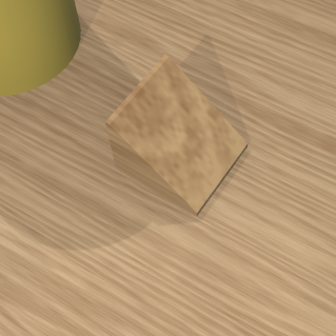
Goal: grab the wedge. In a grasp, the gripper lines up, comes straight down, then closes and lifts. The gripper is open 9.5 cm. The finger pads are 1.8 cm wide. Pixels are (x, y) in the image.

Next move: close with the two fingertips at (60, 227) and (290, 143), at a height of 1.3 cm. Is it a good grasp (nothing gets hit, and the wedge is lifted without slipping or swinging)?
No
